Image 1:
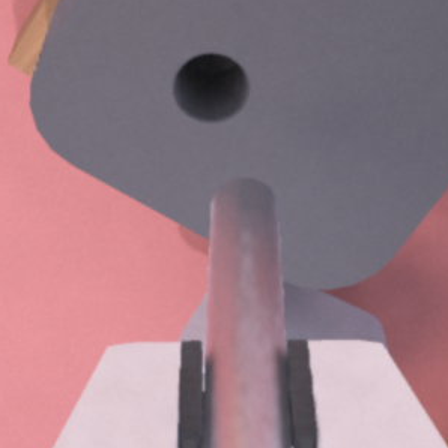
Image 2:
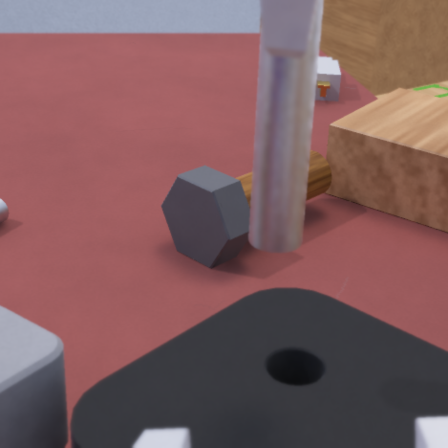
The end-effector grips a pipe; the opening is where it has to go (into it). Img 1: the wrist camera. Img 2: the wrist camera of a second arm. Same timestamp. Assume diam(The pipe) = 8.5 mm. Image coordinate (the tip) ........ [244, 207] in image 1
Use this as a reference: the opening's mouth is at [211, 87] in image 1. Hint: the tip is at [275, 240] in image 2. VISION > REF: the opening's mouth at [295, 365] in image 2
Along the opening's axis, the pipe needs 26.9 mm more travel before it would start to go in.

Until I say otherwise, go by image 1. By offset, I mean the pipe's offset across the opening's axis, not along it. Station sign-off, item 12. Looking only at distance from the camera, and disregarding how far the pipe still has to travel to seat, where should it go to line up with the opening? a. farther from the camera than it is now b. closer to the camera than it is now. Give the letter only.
b
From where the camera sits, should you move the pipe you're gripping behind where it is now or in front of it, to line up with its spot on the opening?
In front
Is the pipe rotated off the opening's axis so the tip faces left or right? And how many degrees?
Right, 1°
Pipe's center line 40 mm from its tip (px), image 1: [246, 404]
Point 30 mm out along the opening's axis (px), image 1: [210, 185]
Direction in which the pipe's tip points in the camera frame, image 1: [0.03, -0.38, 0.93]
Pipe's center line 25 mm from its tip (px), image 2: [286, 88]
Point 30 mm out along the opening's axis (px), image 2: [309, 214]
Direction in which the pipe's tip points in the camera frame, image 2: [-0.09, 0.91, 0.41]
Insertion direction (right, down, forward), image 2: [-0.08, 0.90, 0.43]
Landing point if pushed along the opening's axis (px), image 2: [265, 377]
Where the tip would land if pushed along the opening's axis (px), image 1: [240, 117]
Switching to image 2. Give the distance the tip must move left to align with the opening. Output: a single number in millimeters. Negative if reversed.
-5
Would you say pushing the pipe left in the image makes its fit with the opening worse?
Yes
